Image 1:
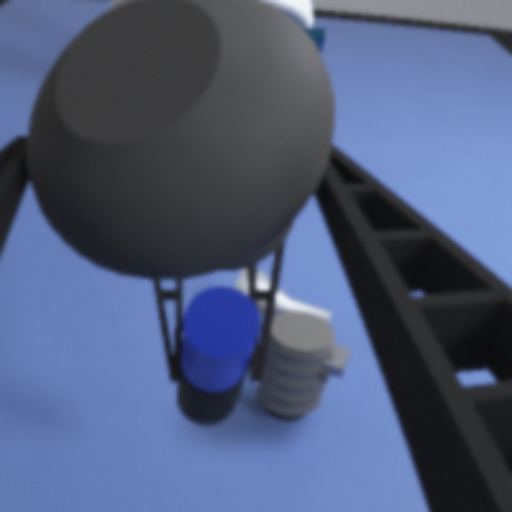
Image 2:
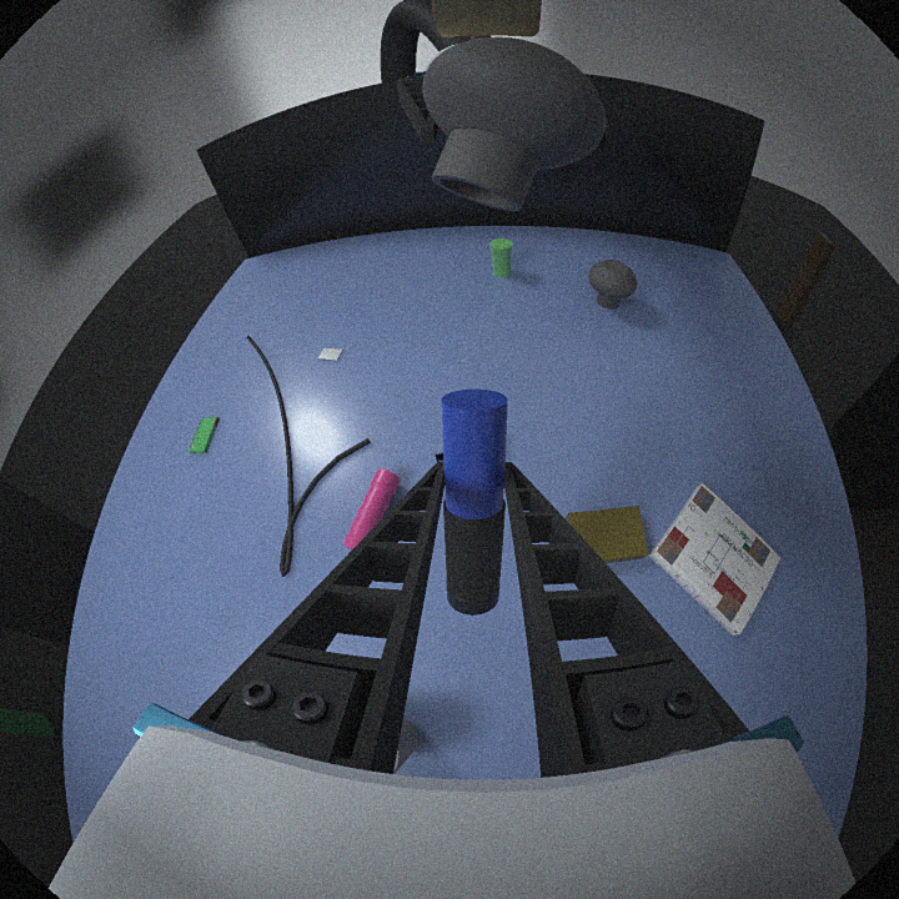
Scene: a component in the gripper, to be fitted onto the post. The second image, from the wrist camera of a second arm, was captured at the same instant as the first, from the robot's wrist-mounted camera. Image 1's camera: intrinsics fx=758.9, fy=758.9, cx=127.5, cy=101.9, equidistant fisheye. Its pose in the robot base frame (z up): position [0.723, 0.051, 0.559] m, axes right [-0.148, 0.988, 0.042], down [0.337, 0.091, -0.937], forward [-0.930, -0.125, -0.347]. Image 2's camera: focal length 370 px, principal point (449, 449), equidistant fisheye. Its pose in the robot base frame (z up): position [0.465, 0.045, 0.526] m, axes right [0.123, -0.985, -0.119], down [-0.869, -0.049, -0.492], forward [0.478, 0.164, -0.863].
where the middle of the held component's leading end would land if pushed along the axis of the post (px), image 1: (216, 315)
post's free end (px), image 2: (474, 398)
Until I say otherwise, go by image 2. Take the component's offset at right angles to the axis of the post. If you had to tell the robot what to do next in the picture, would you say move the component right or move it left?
I'd say move it left.
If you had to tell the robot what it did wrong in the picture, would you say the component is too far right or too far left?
I'd say it's too far right.
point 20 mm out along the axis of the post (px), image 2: (474, 340)
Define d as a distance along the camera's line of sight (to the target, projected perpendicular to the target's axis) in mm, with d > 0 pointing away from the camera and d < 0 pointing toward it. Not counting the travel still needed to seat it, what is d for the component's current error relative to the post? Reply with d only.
-1.7
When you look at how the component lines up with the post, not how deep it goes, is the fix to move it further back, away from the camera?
Yes
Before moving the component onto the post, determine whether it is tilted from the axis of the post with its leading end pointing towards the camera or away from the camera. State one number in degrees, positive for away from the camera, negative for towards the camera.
1.0
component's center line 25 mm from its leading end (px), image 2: (503, 128)
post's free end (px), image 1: (221, 321)
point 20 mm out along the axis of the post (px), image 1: (226, 297)
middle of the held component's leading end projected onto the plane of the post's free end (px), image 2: (479, 400)
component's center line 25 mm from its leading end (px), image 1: (193, 152)
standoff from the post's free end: 67.7 mm
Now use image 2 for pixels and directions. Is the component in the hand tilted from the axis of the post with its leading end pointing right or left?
left
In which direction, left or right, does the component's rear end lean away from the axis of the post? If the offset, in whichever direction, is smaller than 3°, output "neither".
right
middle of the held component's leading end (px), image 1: (233, 210)
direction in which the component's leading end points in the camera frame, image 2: [-0.34, 0.83, 0.45]
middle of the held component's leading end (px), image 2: (475, 193)
